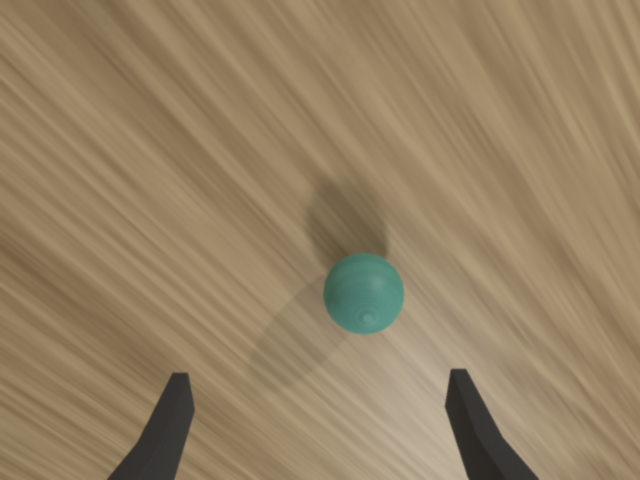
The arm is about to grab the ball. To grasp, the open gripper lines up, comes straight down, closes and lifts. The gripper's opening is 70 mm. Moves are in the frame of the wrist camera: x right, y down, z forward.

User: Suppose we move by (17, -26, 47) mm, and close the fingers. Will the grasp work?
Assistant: Yes
